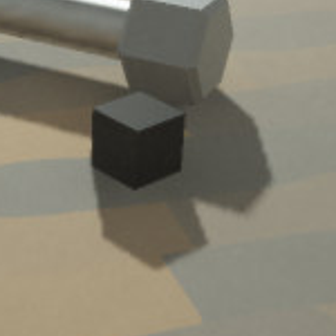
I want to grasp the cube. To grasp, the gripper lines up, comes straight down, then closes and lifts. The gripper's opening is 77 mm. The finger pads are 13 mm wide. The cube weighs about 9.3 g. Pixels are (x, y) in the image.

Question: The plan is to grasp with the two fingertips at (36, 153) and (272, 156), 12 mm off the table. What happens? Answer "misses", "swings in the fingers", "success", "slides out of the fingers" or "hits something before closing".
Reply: slides out of the fingers
